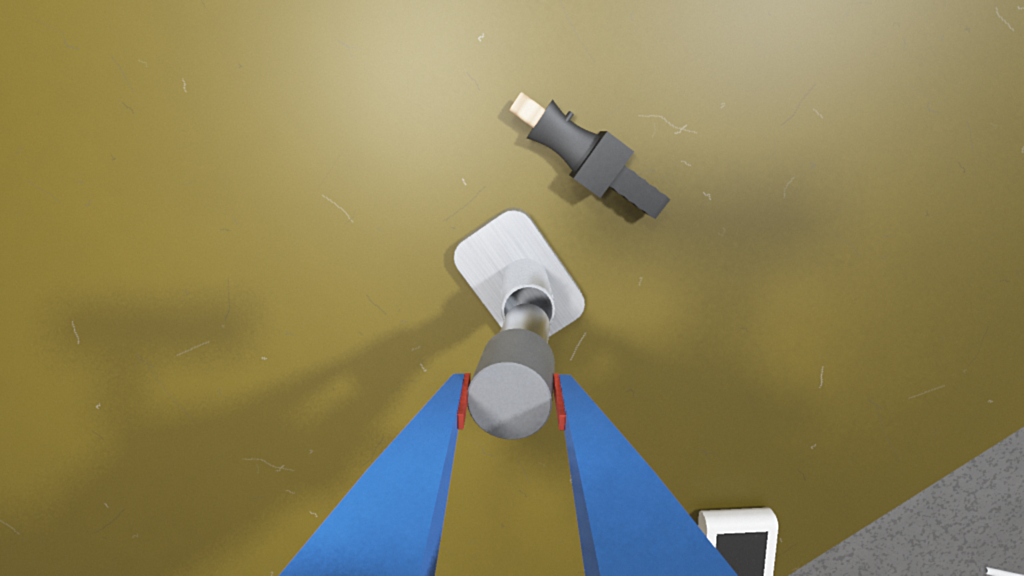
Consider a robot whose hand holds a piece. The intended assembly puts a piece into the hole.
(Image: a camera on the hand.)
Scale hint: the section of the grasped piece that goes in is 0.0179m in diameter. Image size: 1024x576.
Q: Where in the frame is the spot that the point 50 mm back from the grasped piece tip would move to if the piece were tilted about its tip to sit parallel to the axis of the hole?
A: (532, 380)
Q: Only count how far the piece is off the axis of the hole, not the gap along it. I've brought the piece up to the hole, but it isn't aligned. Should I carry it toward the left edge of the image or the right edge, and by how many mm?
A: The right edge, 1.1 mm
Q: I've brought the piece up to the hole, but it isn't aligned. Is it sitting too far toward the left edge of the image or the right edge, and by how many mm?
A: The left edge, 1.1 mm
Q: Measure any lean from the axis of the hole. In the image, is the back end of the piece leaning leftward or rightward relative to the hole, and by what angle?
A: Leftward, 6.5°
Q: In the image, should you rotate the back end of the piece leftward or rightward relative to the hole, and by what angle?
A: Rightward, 6.5°
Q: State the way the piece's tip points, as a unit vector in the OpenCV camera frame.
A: [0.11, -0.28, 0.95]
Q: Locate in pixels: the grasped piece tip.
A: (527, 323)
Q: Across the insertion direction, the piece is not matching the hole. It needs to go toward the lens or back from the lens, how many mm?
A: Toward the lens, 4.2 mm.
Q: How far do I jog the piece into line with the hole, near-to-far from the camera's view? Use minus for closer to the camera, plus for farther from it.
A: -4.2 mm
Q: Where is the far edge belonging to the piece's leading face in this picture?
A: (528, 340)
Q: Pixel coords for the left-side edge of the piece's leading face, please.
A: (509, 324)
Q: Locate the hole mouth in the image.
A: (528, 310)
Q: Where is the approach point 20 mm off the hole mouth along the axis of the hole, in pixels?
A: (530, 328)
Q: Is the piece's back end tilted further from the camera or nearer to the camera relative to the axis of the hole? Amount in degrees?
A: nearer, 0.9°
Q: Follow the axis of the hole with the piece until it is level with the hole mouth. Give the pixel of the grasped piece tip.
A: (526, 320)
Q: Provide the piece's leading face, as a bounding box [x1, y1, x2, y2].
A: [509, 306, 545, 340]
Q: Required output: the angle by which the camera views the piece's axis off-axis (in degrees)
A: 20.6°
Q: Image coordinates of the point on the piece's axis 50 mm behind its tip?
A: (514, 380)
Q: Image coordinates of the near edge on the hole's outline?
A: (525, 287)
